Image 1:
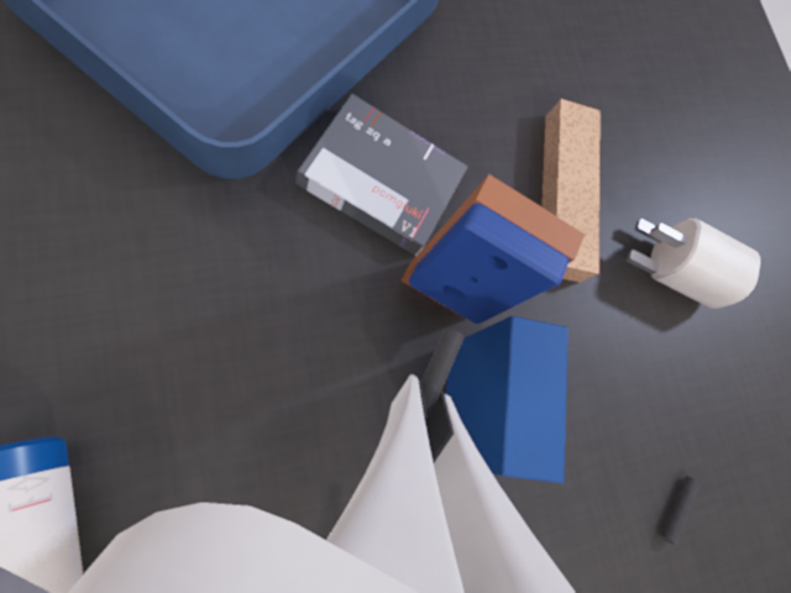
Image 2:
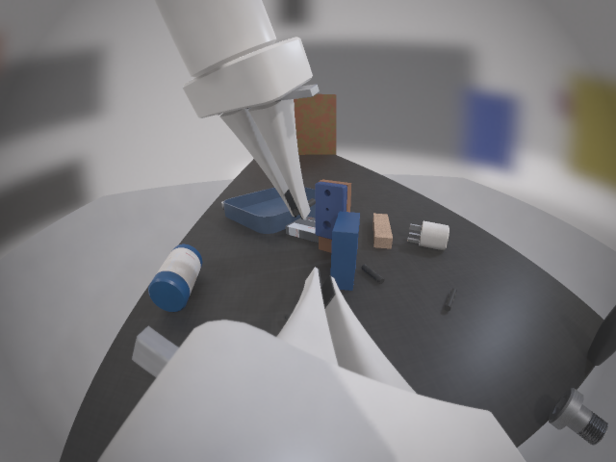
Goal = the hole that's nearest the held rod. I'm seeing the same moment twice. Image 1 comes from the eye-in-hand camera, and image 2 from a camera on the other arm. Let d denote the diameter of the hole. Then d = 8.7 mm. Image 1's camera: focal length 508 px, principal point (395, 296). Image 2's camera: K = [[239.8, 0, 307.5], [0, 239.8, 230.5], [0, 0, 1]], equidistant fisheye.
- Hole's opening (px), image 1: (496, 262)
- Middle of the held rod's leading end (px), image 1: (454, 332)
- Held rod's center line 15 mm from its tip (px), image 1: (437, 372)
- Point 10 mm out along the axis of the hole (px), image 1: (485, 285)
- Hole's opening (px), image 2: (327, 193)
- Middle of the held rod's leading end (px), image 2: (313, 201)
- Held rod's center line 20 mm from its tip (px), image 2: (303, 207)
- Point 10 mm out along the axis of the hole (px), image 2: (323, 194)
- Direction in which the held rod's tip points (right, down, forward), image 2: [0.51, -0.41, 0.76]
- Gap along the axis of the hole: 3.0 cm
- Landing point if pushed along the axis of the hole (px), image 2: (326, 195)
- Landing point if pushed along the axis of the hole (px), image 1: (487, 262)
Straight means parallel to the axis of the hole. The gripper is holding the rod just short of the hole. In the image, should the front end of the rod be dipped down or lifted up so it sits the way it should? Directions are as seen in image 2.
down
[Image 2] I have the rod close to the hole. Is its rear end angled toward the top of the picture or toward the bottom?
Bottom
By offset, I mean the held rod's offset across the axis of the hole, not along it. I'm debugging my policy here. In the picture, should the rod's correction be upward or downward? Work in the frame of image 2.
Upward
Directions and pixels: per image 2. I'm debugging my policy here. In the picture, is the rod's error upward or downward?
Downward
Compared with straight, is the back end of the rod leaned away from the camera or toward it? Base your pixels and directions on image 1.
Away from the camera
